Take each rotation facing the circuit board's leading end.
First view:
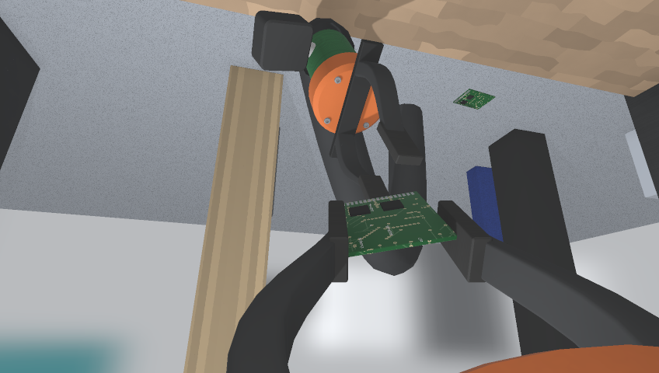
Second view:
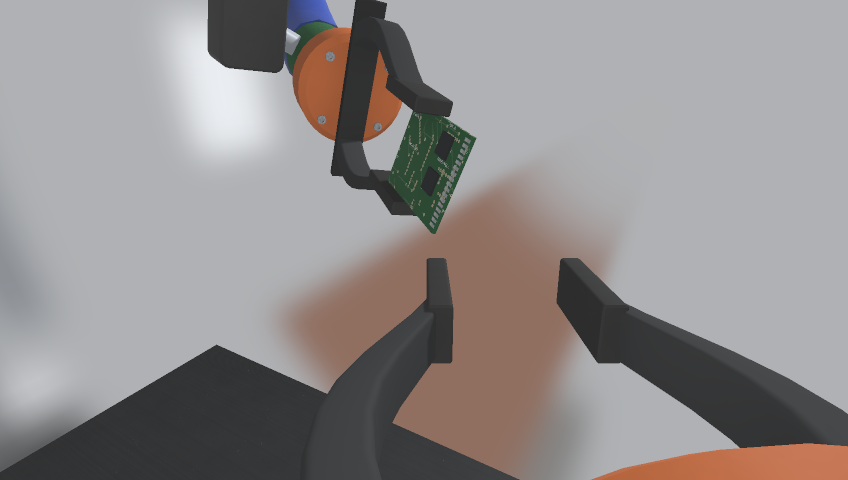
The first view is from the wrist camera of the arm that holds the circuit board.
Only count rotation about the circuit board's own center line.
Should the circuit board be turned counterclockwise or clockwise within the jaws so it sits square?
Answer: counterclockwise
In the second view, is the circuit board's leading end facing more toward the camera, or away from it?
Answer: toward
